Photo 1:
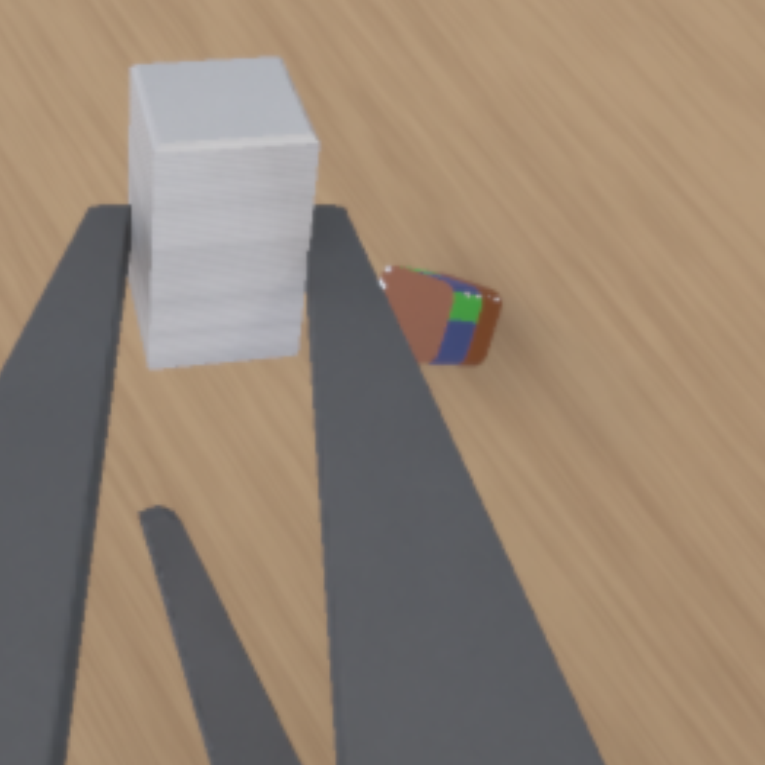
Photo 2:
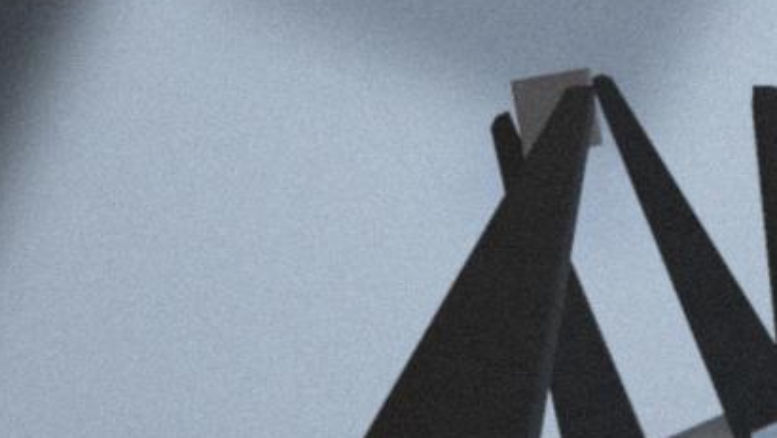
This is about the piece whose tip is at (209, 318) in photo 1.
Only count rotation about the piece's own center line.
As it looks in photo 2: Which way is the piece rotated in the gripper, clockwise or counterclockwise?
clockwise

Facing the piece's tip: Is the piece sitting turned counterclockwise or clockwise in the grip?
clockwise
